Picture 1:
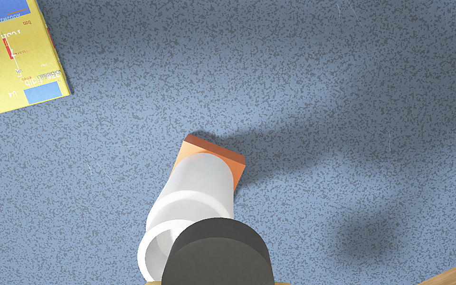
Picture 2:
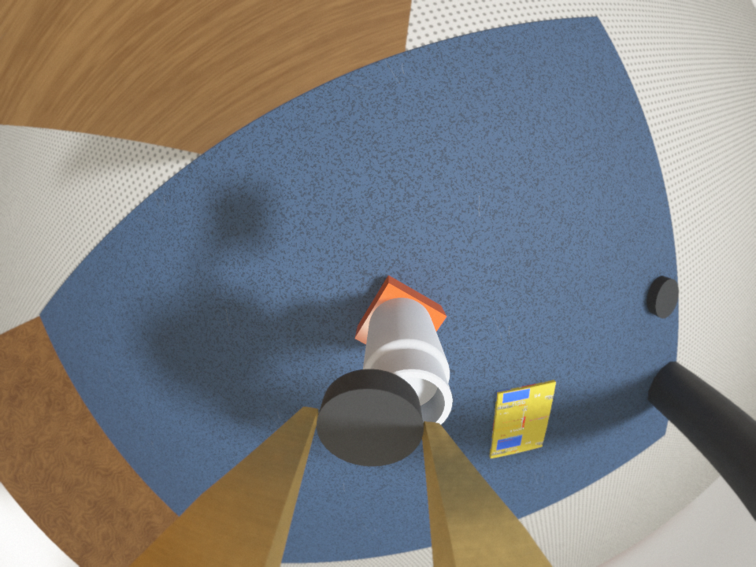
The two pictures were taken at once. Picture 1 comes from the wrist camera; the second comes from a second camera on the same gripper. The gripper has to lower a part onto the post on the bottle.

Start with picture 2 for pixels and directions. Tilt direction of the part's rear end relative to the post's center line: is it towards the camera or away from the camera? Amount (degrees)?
0°
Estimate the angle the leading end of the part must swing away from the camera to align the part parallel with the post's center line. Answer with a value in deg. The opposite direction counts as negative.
0
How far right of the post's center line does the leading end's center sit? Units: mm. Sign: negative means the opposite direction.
-15.2
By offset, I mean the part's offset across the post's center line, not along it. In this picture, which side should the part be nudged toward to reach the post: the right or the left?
It should be nudged toward the right.
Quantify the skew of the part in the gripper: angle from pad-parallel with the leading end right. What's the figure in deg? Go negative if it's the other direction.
0
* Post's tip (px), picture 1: x=181, y=261
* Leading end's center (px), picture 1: x=219, y=262
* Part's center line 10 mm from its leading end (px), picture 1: x=218, y=280
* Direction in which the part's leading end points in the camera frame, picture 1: [0.02, -0.24, 0.97]
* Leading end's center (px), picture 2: x=371, y=409
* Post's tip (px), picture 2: x=409, y=407
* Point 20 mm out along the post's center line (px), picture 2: x=412, y=440
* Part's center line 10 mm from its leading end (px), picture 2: x=370, y=425
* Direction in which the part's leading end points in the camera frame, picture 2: [0.02, -0.24, 0.97]
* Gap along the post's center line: 2.7 mm
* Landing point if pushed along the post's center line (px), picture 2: x=371, y=405
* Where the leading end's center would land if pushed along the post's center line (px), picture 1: x=219, y=258
